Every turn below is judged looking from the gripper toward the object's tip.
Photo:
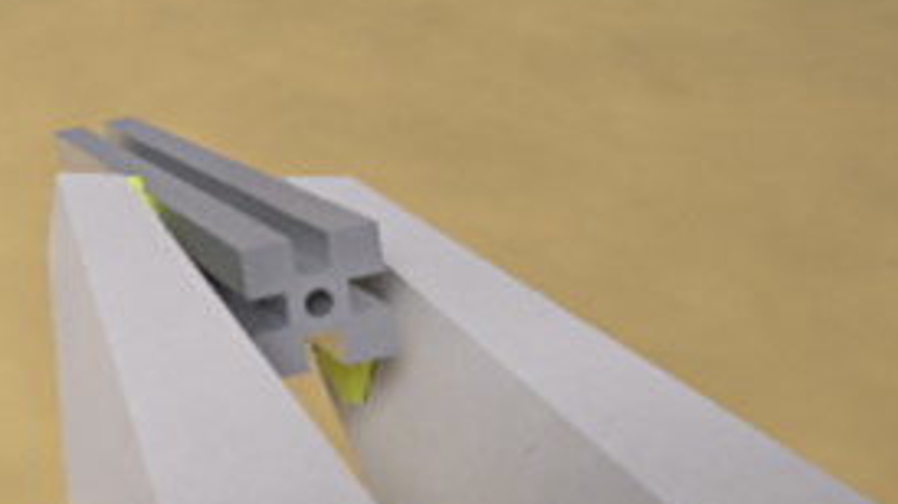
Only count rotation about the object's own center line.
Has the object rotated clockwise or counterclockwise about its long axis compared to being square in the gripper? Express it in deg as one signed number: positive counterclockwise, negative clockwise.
13
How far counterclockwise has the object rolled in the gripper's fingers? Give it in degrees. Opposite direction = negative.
13
